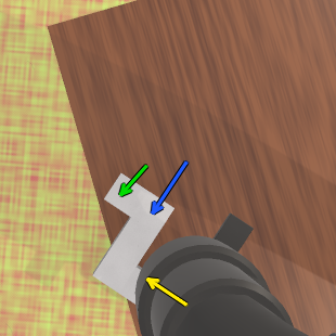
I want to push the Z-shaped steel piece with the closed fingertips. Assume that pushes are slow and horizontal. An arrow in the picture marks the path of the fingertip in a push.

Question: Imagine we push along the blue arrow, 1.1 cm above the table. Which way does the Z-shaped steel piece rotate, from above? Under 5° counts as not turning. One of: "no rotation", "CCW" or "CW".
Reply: no rotation
